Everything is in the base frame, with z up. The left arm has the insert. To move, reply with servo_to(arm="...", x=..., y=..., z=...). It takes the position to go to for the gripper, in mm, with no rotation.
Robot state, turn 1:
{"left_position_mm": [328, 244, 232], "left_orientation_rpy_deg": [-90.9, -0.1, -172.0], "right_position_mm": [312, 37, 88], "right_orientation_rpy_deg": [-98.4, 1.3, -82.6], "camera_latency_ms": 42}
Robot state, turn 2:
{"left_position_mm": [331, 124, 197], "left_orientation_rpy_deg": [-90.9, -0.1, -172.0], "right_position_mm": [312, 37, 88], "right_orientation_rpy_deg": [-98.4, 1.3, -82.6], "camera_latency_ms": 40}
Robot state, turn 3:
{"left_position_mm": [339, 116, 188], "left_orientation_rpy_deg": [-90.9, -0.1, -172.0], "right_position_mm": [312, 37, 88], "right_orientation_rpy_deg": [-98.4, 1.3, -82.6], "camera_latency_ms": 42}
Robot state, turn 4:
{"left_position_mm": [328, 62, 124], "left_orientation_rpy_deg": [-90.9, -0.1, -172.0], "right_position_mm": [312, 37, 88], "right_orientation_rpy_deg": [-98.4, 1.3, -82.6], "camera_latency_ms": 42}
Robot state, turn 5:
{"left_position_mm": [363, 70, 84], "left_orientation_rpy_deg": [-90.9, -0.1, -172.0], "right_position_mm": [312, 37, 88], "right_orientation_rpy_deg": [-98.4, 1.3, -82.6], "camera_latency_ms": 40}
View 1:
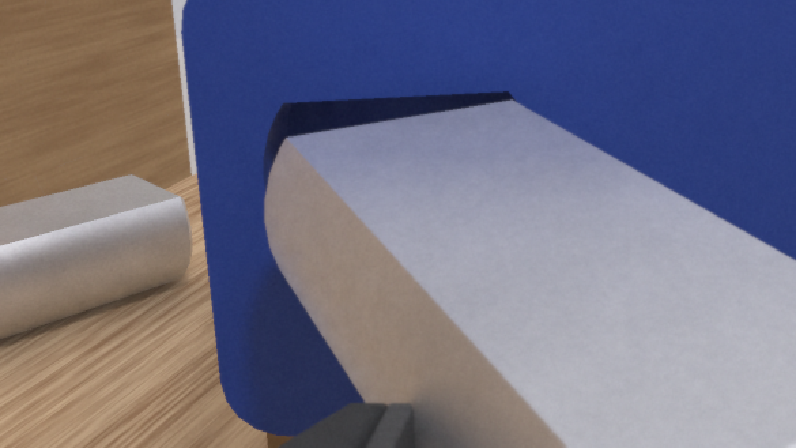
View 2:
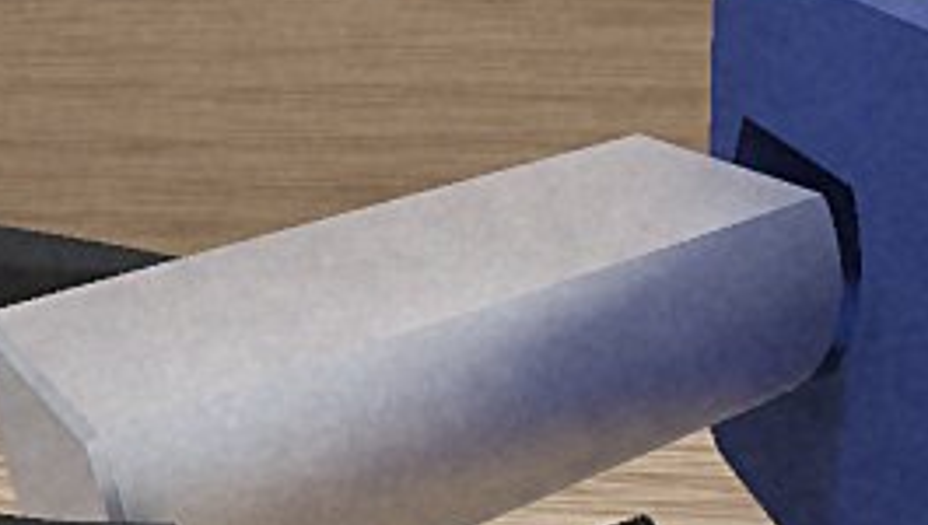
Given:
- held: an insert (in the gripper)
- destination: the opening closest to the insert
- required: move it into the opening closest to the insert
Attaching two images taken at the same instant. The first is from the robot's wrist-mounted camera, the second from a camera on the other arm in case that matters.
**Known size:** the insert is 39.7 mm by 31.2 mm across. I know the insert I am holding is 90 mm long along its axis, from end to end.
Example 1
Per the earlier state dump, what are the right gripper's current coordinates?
[312, 37, 88]
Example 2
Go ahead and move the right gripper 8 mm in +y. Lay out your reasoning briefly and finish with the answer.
Now at [312, 37, 88]
Move by [0, 8, 0]
x: 312 + 0 = 312
y: 37 + 8 = 45
z: 88 + 0 = 88
=> servo_to(arm="right", x=312, y=45, z=88)
